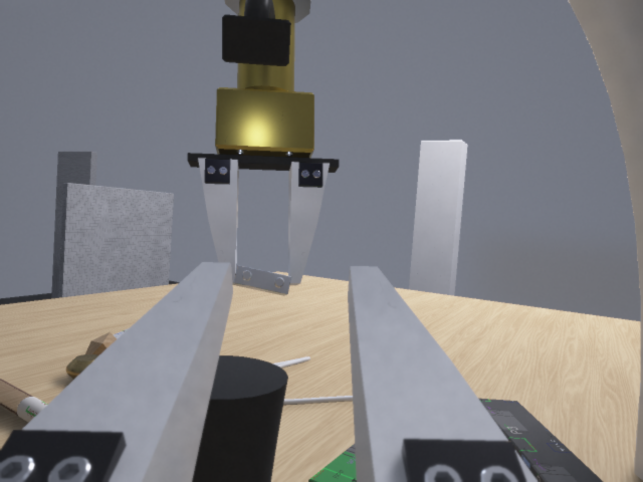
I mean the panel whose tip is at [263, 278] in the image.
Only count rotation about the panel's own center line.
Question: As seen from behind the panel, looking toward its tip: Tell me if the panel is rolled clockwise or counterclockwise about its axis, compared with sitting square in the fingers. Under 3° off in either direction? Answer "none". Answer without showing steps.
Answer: counterclockwise

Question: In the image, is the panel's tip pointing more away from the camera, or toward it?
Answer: toward

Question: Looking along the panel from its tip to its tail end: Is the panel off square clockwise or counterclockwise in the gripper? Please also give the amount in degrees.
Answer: clockwise, 12°

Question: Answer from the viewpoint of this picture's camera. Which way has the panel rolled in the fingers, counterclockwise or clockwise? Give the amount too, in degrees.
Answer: clockwise, 12°
